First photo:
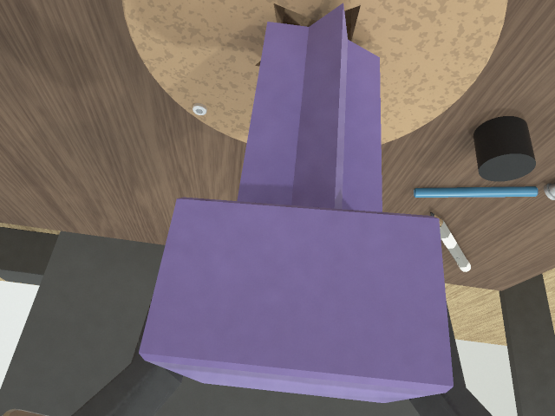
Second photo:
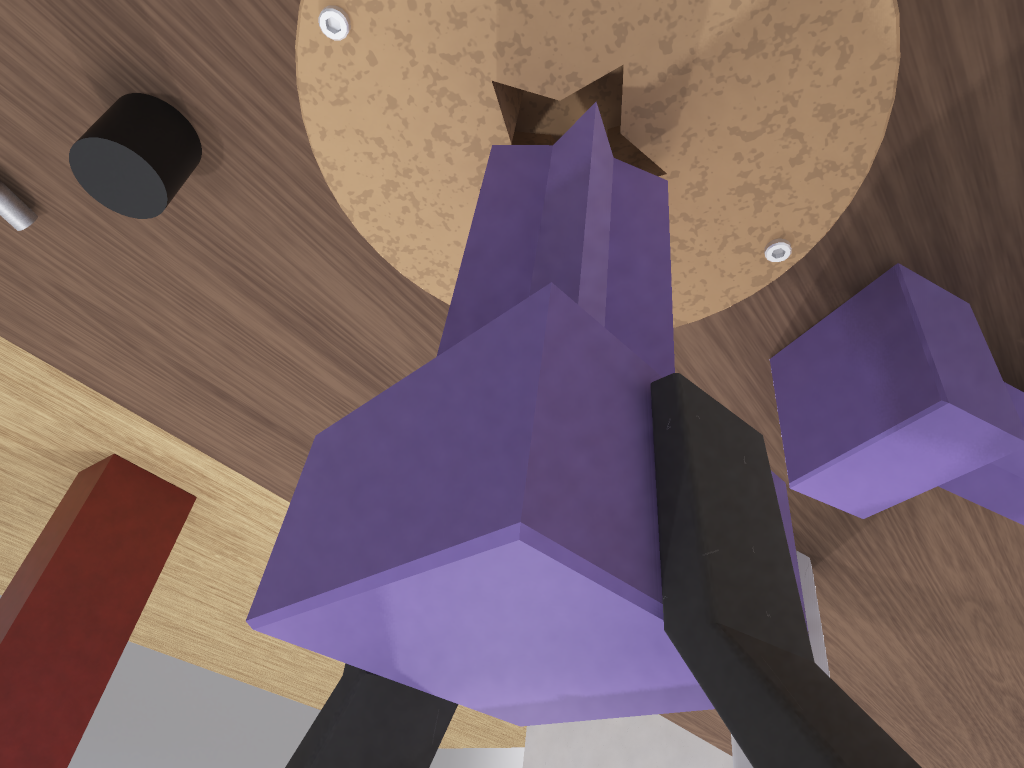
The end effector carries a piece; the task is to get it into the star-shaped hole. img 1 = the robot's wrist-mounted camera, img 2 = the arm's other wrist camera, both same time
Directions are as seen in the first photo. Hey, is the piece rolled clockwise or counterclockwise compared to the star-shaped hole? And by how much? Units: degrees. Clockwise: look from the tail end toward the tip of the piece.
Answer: 17° counterclockwise
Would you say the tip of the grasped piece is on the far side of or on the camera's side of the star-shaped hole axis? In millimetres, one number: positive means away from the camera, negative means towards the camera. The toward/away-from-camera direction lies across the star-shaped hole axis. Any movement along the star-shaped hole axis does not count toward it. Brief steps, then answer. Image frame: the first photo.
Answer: The first photo: tip at (318, 52), star-shaped hole at (314, 52)
The second photo: tip at (574, 184), star-shaped hole at (567, 154)
Let g be the gap along the axis, d the offset away from the first photo's camera, and s the offset to the right in the first photo
s ≈ 1.3 mm
In the first photo it looks -0.1 mm out along the axis: 0.66 g + 0.75 d = -0.1
In the second photo it looks 6.2 mm out along the axis: 0.53 g - 0.57 d + 0.63 s = 6.2
Solving: g = 5.1 mm, d = -4.7 mm
Answer: -4.7
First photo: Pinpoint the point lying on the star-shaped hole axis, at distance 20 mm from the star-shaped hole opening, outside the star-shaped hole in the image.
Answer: (311, 94)
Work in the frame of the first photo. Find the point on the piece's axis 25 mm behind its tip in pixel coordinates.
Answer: (313, 107)
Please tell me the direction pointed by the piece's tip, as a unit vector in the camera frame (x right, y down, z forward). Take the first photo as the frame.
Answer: [0.10, -0.88, 0.45]
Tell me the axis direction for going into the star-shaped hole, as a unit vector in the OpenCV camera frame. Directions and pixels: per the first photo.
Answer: [0.10, -0.88, 0.45]
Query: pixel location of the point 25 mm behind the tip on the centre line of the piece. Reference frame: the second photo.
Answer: (566, 254)
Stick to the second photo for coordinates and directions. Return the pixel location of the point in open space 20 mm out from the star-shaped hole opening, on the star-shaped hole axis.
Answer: (560, 207)
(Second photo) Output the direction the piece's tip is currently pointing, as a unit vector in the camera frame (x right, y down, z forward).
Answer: [0.13, -0.77, 0.62]
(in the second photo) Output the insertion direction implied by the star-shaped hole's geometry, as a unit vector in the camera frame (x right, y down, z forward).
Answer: [0.13, -0.77, 0.62]
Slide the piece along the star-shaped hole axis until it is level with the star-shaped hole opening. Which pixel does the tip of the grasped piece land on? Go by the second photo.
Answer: (575, 171)
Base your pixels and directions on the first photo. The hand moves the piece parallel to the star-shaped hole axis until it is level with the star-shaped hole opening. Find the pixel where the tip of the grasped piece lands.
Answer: (319, 41)
